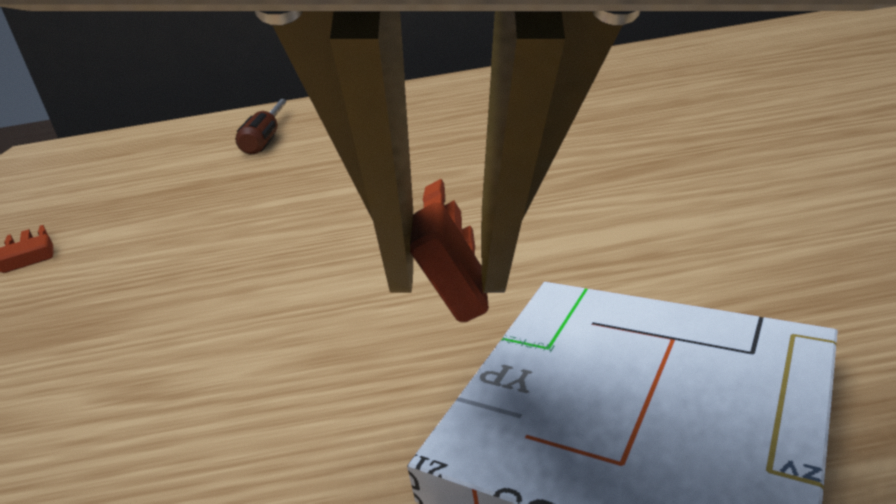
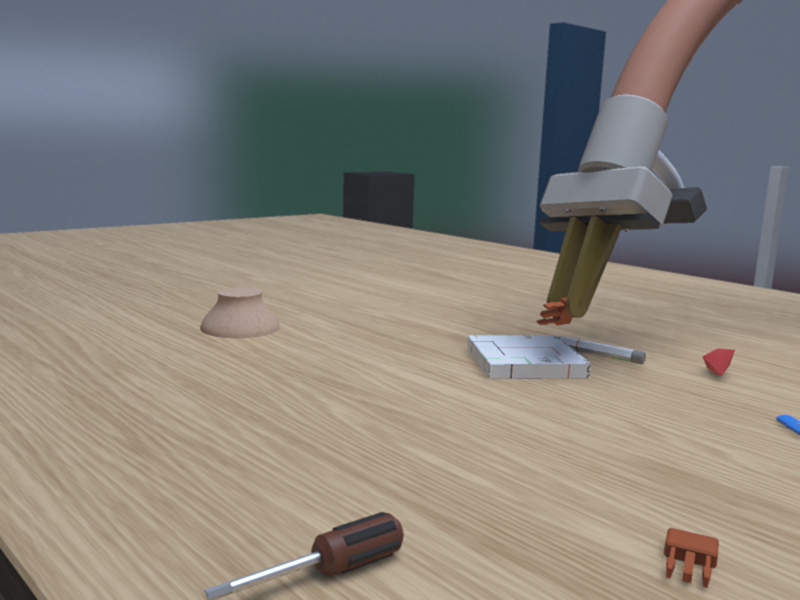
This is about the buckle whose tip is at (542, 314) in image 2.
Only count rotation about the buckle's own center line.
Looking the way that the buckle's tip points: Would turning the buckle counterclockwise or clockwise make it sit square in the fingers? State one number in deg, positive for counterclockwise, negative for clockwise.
-30
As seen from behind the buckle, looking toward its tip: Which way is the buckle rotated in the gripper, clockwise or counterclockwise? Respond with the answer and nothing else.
counterclockwise
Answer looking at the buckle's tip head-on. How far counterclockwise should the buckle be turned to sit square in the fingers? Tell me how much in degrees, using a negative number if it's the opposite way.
+30
